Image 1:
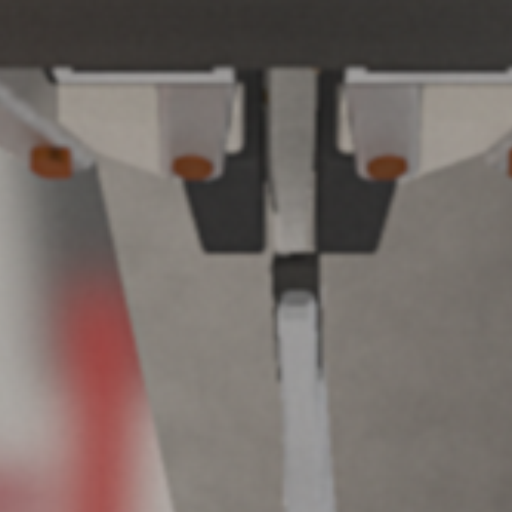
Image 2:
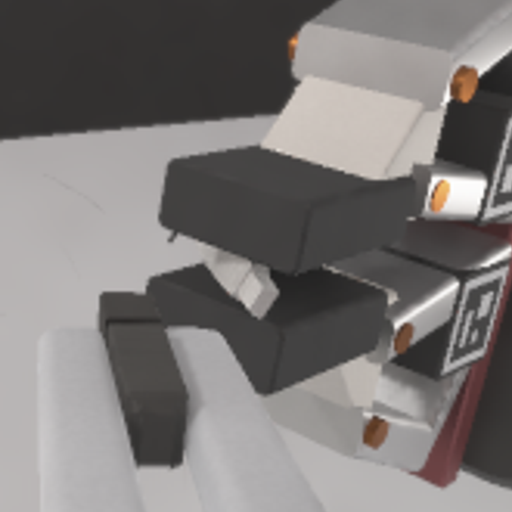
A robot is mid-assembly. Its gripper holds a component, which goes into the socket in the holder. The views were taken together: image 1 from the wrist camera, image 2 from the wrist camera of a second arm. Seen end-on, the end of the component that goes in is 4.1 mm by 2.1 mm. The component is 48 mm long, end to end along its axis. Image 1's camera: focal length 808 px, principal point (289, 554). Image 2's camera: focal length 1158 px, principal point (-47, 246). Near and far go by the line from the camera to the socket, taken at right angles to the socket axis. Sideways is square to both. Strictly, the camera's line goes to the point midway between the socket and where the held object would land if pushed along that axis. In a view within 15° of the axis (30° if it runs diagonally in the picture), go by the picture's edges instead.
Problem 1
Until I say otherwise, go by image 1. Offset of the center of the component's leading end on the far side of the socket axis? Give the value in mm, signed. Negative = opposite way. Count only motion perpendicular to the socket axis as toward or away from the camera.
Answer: -17.7
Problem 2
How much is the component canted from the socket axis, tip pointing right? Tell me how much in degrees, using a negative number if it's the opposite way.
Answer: -3
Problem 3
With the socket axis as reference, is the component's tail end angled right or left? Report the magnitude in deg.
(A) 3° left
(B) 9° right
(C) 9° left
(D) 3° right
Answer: D
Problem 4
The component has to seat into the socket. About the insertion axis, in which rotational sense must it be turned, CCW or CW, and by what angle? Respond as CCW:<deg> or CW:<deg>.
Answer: CW:28
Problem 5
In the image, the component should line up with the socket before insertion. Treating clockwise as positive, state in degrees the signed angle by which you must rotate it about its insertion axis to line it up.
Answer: +28°
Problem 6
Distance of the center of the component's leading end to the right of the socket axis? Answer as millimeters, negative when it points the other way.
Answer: -0.9
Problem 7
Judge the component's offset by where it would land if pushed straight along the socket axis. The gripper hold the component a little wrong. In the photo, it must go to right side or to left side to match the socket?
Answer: Right side
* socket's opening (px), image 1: (295, 257)
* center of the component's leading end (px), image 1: (289, 249)
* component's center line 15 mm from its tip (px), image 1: (289, 138)
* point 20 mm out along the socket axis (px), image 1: (289, 129)
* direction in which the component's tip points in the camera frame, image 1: [0.00, 0.73, 0.68]
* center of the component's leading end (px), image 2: (262, 302)
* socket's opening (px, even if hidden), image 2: (123, 323)
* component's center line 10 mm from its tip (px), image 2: (243, 273)
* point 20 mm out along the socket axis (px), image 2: (103, 255)
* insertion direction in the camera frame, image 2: [-0.01, 0.38, -0.93]
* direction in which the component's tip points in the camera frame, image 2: [-0.01, 0.33, -0.94]
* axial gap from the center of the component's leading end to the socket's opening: 8.5 mm
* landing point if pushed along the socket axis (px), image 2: (280, 334)
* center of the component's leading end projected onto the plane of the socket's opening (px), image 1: (292, 303)
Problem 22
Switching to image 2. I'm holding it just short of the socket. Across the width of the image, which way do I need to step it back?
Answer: To the left.
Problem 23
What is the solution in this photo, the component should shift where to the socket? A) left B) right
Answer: A
